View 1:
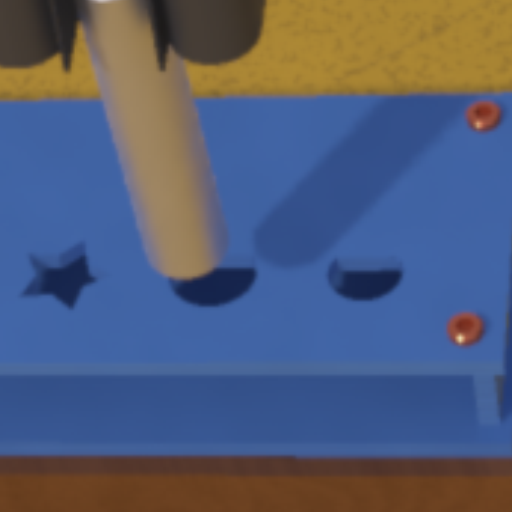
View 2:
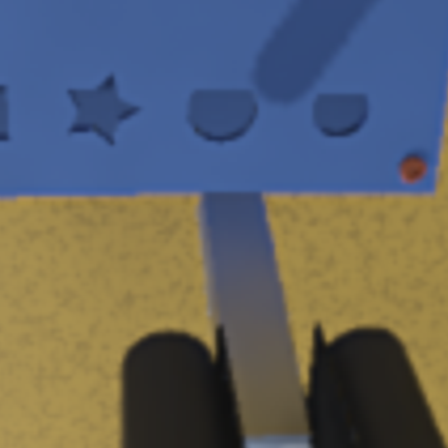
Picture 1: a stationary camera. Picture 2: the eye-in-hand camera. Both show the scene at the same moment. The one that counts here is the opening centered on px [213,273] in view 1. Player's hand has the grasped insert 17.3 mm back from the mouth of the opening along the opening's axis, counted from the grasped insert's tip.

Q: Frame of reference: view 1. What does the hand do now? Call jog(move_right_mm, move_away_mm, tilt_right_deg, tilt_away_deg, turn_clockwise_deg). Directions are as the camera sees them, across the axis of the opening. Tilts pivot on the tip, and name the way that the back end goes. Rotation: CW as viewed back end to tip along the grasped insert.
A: jog(2.8, 10.8, 3, 4, 0)
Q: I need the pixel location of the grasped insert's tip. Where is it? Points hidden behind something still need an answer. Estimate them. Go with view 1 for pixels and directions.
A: (188, 247)
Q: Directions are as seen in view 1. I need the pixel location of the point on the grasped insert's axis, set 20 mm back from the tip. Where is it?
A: (163, 156)
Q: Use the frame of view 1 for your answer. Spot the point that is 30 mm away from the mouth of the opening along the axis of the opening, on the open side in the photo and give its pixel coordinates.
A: (185, 126)
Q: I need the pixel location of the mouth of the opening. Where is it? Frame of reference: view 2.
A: (222, 109)
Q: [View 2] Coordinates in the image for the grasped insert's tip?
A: (231, 207)
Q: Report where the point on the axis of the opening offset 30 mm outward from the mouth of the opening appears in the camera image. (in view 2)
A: (244, 180)
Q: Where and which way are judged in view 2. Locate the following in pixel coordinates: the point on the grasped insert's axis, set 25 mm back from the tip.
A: (245, 295)
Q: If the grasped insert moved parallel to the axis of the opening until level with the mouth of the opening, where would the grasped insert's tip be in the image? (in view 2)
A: (219, 165)
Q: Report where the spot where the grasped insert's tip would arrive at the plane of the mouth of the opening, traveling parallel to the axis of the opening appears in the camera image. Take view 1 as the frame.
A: (204, 331)
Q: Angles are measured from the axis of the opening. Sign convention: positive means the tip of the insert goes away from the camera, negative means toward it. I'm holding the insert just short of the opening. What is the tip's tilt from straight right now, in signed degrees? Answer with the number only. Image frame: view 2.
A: -4
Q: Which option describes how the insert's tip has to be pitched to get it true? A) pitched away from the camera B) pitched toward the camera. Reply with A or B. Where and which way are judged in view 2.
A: A
